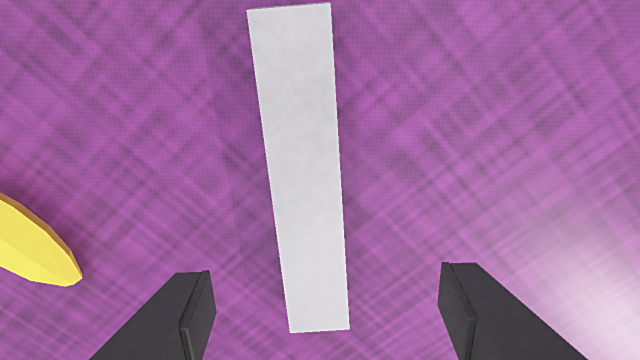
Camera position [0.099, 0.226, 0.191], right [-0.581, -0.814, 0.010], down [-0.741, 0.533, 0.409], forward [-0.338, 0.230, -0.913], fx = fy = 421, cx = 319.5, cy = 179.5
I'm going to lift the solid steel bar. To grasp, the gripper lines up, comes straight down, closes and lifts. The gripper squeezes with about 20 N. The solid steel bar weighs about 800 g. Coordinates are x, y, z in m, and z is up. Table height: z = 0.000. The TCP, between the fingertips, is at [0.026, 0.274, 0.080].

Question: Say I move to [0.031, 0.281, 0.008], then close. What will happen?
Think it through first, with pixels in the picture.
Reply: Open fingertips: [228, 193] and [379, 187]
Their height above the table: 0.008 m
Way in: clear.
The fingers overlap it by 0.013 m from their tips.
Width at the pads: 0.031 m
Once gripped, the pads press on it head-on.
Weight: about 800 g
Center of mass: [307, 186], 0.003 m horizontally from the middle of where it's gripped
The pads can hold that.
Answer: It's held firmly, and lifts cleanly.
